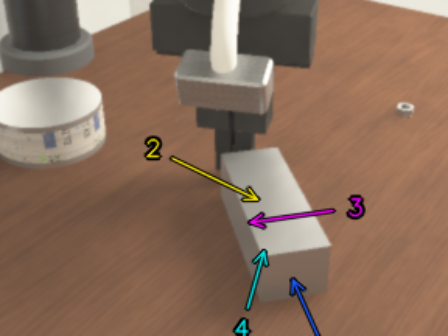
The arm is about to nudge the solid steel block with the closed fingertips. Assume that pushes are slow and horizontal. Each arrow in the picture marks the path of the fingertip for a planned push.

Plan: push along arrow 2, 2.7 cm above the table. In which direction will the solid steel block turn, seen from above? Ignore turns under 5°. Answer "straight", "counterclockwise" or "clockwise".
clockwise
